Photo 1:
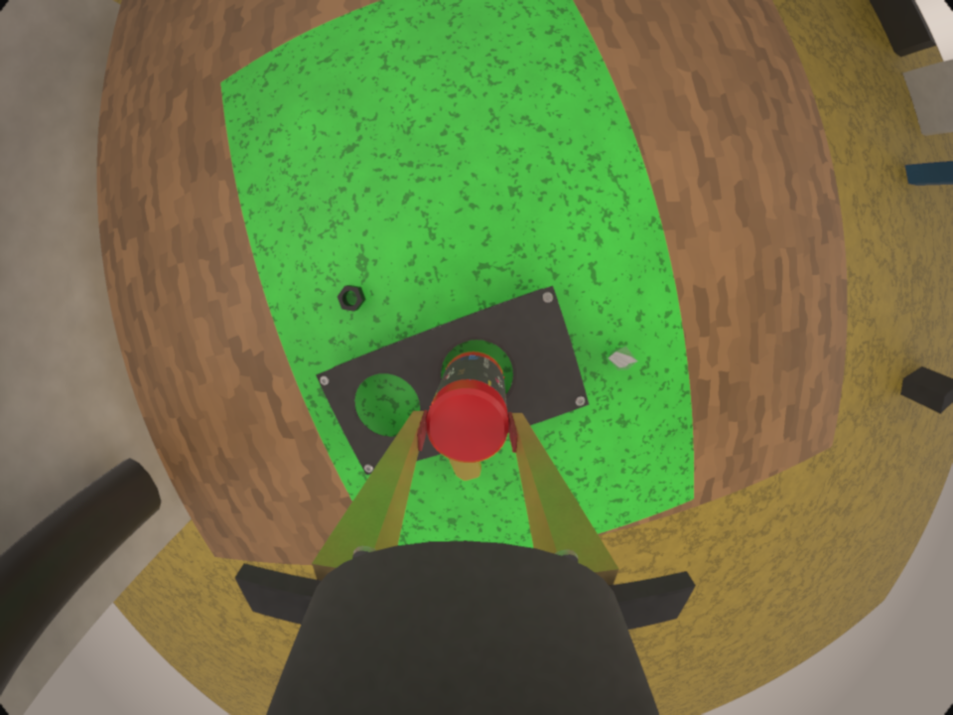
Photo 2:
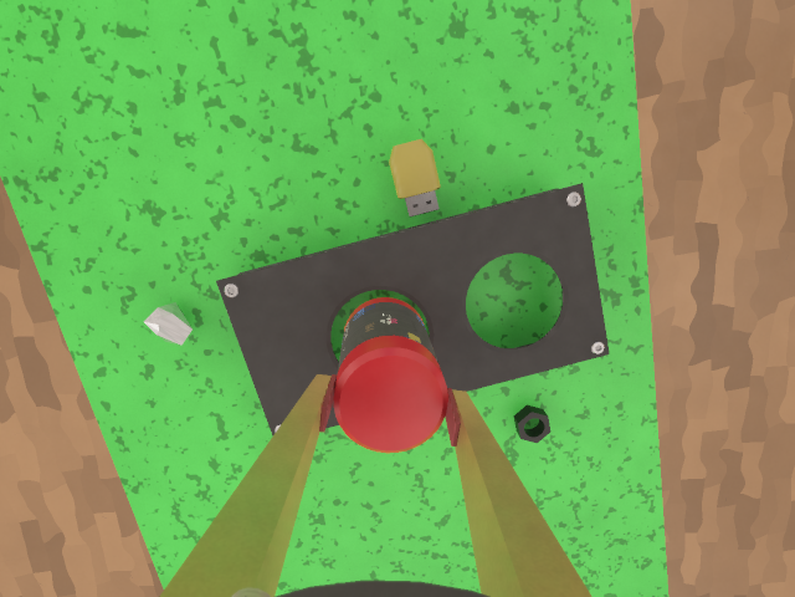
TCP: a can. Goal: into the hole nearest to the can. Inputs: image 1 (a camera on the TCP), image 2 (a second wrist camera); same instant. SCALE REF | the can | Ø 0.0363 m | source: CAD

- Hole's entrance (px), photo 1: (476, 375)
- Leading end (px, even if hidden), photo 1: (473, 380)
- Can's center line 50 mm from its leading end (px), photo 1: (469, 412)
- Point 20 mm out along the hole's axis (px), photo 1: (476, 386)
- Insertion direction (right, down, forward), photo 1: [0.03, -0.25, 0.97]
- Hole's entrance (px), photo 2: (380, 338)
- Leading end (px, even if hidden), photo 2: (384, 336)
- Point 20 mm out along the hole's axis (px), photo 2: (380, 353)
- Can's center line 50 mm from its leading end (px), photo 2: (389, 381)
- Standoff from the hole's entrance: 0.23 cm
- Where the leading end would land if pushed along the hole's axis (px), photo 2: (384, 334)
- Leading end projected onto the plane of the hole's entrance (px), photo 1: (473, 378)
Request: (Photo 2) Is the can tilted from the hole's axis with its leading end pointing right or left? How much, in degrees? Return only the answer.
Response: Left, 1°
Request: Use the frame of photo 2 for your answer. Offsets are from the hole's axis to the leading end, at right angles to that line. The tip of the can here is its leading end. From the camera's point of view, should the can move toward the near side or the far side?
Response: Toward the far side.
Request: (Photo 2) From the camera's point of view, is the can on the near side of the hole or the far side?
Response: The near side.
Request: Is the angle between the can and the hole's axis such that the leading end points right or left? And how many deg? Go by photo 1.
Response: Right, 1°
